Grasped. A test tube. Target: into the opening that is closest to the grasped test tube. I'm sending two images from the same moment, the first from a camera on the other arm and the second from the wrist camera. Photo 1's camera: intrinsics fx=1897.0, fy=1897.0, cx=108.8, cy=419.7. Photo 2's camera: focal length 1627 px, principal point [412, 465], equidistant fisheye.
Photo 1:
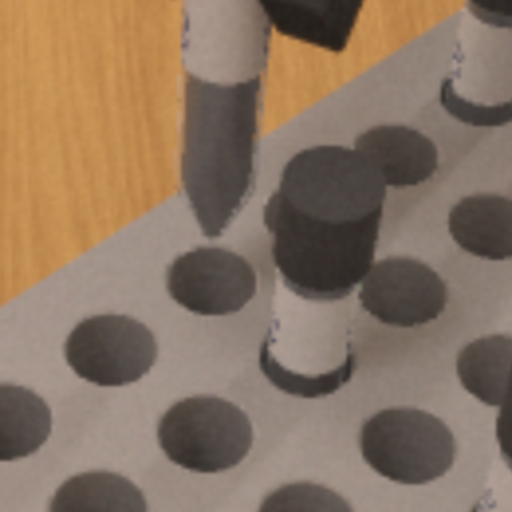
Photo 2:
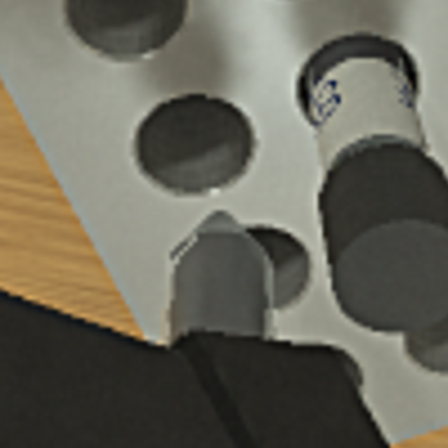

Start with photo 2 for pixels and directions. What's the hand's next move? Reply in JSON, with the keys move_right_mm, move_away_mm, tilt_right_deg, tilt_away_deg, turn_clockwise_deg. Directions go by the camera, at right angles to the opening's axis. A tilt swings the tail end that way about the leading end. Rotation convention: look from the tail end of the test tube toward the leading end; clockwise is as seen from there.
{"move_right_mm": -2.4, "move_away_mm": -2.0, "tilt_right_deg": 4, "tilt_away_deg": 2, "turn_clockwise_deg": 0}
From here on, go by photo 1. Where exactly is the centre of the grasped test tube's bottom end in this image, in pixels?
[211, 235]
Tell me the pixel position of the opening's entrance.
[212, 279]
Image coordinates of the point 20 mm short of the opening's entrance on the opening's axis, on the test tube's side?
[219, 189]
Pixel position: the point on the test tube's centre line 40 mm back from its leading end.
[227, 17]
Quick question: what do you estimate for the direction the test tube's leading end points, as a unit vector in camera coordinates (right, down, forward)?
[-0.01, 0.65, 0.76]
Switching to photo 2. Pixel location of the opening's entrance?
[194, 146]
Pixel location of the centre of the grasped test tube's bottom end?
[220, 221]
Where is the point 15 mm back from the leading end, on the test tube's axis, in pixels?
[218, 298]
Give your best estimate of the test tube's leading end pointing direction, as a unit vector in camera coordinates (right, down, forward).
[-0.08, -0.67, 0.74]
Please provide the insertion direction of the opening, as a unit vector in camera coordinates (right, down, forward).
[-0.14, -0.69, 0.71]
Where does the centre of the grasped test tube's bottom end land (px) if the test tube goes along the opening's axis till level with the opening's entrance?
[215, 158]
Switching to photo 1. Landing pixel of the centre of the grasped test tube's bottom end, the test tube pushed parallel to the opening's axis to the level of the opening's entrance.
[206, 293]
